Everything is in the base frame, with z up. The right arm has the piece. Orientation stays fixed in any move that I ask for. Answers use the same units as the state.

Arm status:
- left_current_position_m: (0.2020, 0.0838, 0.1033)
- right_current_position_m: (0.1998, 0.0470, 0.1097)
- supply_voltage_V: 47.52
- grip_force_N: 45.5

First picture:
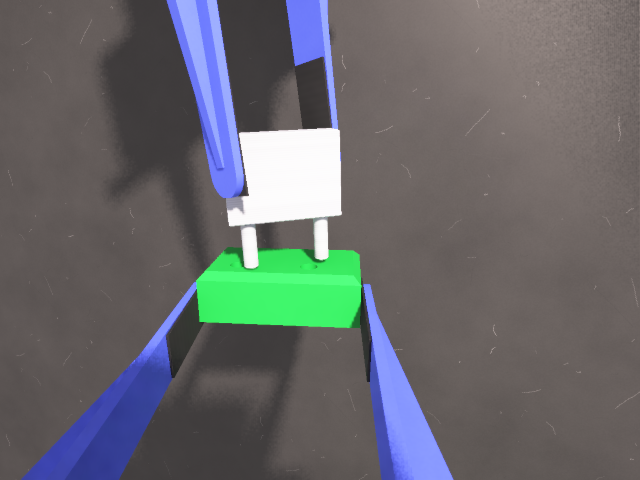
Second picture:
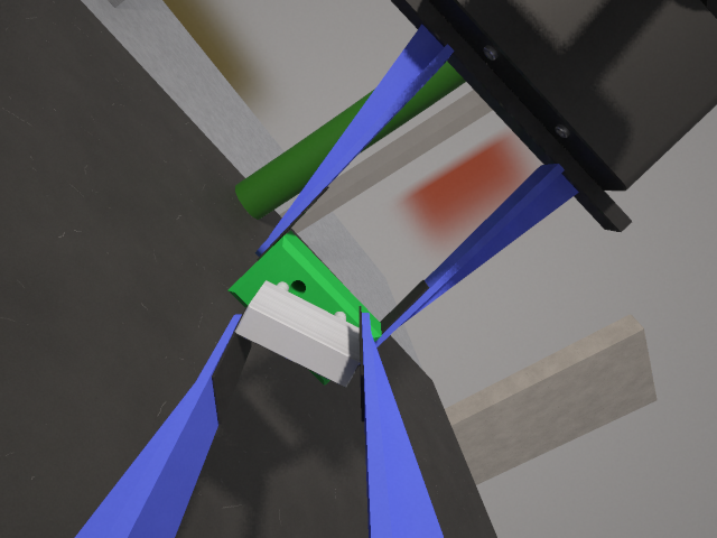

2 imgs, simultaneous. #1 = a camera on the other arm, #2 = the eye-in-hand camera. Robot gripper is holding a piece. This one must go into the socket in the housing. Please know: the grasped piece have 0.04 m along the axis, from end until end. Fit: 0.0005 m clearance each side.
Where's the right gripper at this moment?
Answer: (0.1998, 0.0470, 0.1097)

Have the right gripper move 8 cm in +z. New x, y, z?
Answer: (0.1998, 0.0470, 0.1897)
